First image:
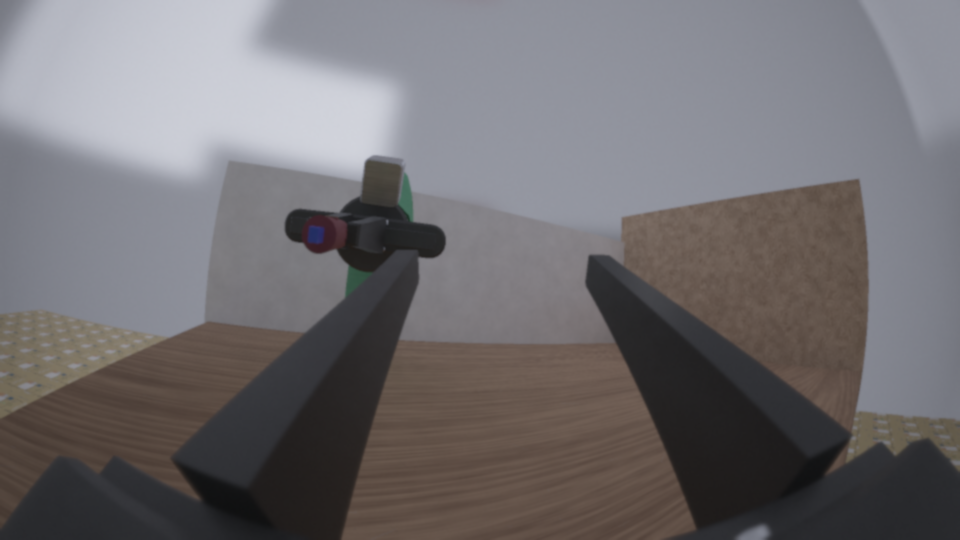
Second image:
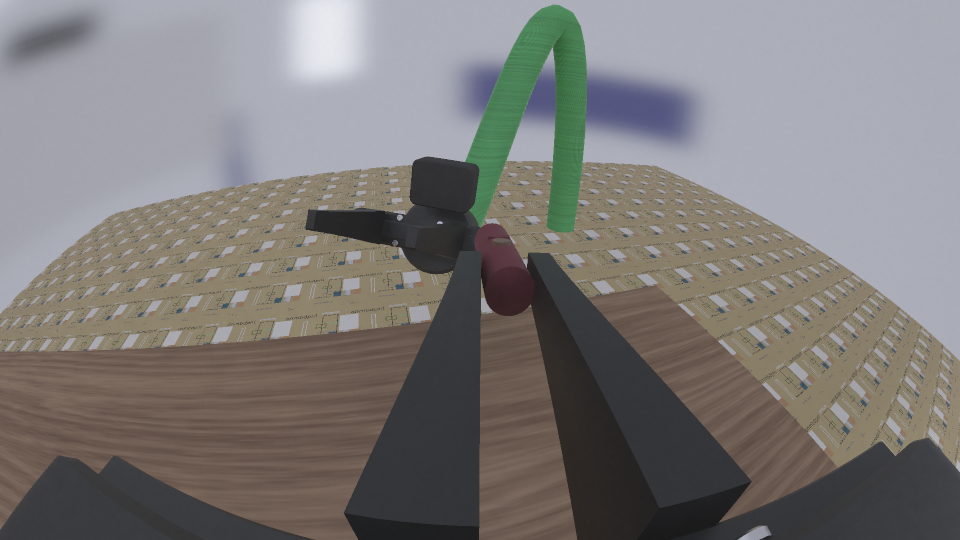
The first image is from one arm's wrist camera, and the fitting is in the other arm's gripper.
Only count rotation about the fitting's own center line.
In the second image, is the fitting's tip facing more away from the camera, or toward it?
away

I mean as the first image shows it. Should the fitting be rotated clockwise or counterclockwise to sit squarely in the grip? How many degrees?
1° clockwise

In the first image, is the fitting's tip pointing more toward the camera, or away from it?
toward
